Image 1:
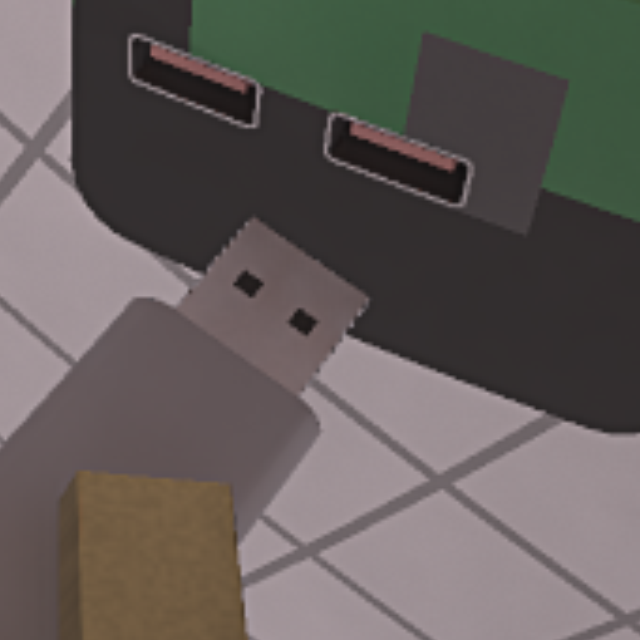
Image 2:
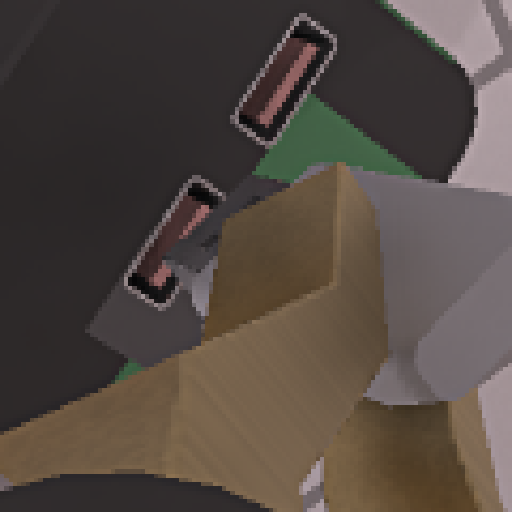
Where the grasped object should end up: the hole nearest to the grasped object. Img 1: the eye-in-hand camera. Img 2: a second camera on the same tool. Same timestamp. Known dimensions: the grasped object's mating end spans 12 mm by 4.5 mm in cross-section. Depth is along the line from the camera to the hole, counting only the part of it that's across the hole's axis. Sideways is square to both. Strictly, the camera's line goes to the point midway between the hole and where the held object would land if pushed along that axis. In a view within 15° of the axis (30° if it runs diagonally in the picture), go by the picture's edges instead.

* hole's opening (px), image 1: [397, 159]
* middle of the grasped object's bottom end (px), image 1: [304, 267]
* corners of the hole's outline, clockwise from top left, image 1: [333, 113], [470, 163], [460, 206], [326, 155]
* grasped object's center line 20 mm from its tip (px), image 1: [166, 442]
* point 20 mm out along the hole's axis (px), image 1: [294, 316]
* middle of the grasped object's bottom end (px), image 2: [219, 232]
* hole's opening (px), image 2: [178, 243]
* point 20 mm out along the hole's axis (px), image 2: [270, 296]
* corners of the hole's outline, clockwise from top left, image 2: [194, 178], [231, 204], [162, 307], [124, 282]
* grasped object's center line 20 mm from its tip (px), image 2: [317, 261]
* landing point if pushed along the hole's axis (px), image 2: [166, 203]
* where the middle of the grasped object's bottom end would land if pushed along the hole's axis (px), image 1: [364, 178]

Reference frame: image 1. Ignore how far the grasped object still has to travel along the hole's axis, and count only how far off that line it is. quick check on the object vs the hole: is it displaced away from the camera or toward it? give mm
away from the camera, 4.2 mm

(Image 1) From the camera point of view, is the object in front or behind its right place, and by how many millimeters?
Behind, 4.2 mm

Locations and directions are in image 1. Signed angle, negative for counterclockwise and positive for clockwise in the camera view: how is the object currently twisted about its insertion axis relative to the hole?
16°

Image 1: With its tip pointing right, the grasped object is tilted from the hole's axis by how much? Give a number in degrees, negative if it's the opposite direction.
3

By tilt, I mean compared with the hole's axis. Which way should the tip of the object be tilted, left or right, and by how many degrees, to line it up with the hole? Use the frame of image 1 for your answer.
Left, 3 degrees

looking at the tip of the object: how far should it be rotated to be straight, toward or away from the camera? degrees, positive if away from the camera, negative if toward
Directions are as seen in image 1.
+6°

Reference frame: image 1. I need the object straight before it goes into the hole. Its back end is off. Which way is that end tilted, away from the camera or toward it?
Away from the camera.

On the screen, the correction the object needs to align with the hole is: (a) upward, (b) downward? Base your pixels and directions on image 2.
(b) downward

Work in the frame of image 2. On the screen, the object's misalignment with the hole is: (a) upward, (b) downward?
(a) upward
